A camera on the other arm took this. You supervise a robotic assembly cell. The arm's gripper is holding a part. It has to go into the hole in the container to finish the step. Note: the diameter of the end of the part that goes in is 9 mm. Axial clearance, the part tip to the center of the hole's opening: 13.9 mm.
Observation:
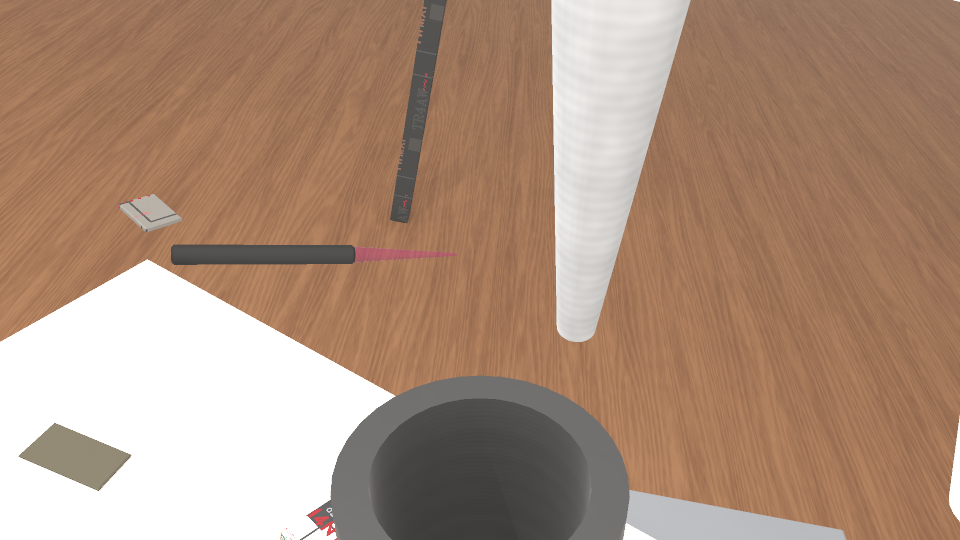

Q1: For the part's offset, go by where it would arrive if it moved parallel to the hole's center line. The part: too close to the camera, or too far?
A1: Too close

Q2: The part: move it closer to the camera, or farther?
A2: Farther

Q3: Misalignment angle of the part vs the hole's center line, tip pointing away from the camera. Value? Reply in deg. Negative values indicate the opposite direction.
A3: +8.9

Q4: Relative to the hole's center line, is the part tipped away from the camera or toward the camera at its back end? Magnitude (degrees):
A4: Toward, 8.9°

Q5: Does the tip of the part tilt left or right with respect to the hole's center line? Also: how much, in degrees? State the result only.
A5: Left, 1.0°

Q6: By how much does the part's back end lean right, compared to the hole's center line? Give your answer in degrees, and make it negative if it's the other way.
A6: +1.0

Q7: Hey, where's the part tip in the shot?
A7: [576, 327]

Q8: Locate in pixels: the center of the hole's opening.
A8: [479, 476]

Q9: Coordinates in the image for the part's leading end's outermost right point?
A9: [595, 328]

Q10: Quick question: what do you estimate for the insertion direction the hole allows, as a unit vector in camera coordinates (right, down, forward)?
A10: [0.00, 0.82, 0.57]

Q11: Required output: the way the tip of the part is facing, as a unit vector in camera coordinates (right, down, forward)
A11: [-0.01, 0.72, 0.69]

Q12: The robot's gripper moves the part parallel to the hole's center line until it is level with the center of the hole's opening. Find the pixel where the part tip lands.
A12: [559, 519]

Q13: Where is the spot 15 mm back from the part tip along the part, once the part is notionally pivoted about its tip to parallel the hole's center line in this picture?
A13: [604, 2]

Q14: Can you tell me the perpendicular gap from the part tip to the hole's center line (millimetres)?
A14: 5.4 mm
